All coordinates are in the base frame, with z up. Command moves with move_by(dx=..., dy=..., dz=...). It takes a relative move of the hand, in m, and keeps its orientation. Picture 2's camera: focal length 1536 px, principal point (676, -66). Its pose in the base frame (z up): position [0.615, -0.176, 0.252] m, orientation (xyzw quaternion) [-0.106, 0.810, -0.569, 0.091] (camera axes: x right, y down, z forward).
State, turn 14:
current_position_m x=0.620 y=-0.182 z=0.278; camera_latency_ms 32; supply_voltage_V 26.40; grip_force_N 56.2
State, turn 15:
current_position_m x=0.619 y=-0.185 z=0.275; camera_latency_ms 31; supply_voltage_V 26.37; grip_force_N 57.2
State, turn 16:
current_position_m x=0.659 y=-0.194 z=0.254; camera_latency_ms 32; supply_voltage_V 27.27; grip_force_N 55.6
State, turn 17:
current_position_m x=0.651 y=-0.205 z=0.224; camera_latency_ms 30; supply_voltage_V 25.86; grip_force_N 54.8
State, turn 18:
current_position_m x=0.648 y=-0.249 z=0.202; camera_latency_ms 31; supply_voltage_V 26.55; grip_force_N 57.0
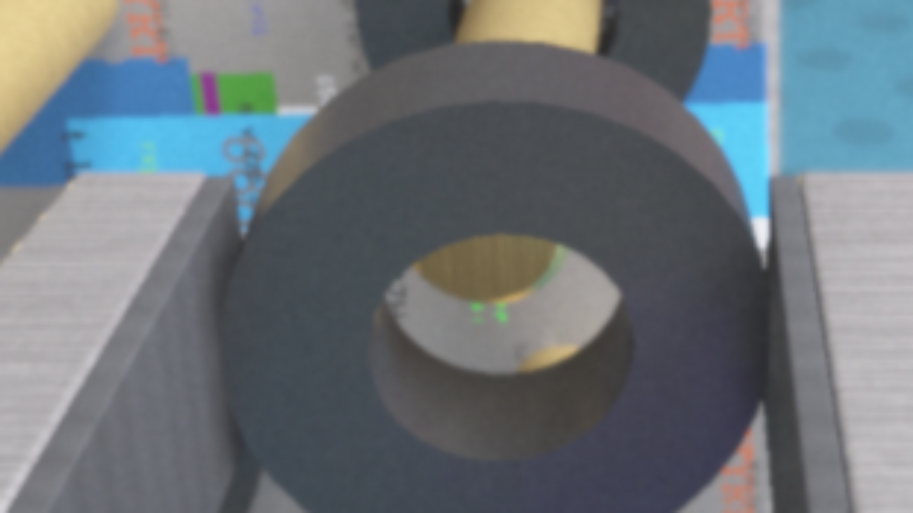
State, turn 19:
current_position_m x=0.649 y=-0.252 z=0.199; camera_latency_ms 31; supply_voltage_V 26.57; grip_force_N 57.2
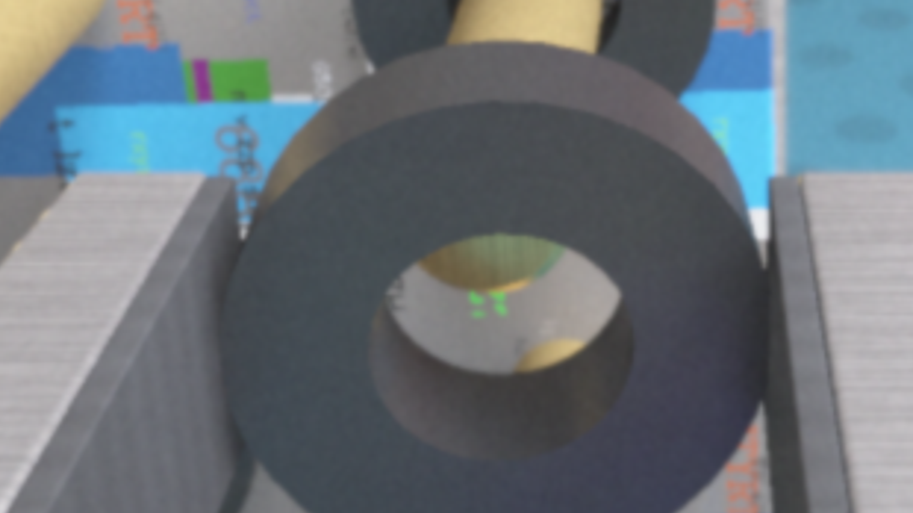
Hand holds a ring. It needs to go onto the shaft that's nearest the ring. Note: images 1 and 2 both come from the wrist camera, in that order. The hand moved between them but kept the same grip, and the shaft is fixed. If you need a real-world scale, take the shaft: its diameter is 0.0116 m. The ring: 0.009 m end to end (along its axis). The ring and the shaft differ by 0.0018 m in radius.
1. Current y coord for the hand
-0.252 m
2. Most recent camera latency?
31 ms
